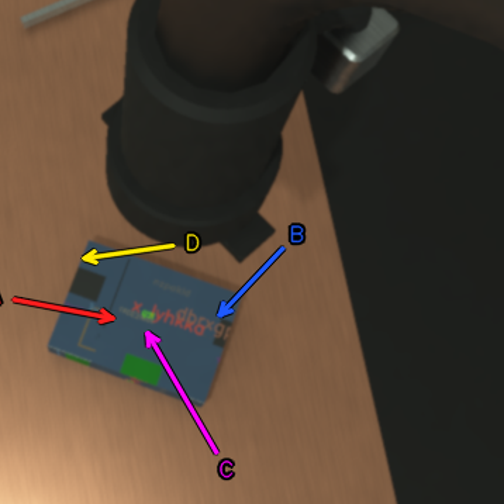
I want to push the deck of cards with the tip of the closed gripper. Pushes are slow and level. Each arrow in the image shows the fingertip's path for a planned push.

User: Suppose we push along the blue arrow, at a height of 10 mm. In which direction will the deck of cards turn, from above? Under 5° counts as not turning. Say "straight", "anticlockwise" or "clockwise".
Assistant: clockwise
